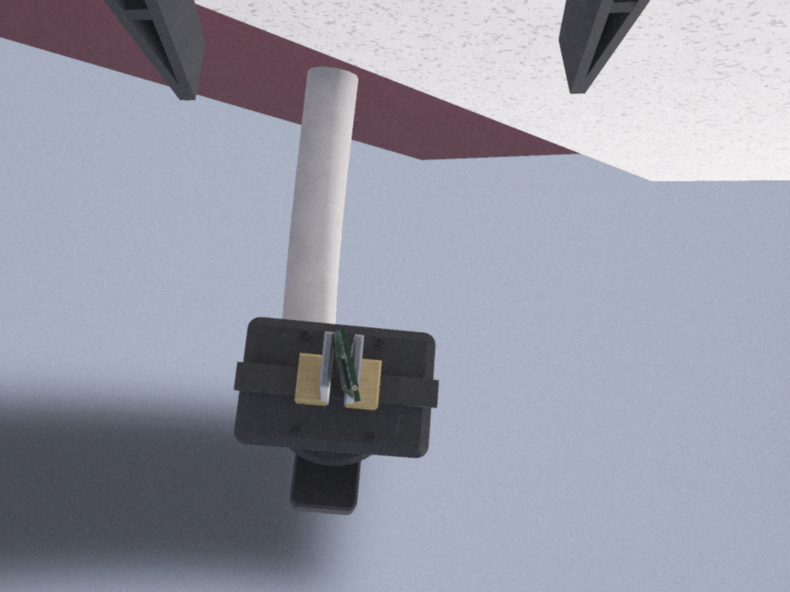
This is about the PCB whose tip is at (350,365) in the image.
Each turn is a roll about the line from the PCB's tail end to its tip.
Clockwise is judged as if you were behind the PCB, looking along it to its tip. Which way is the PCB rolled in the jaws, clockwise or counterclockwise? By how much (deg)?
clockwise, 18°
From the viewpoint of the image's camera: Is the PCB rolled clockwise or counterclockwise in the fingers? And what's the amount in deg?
counterclockwise, 18°
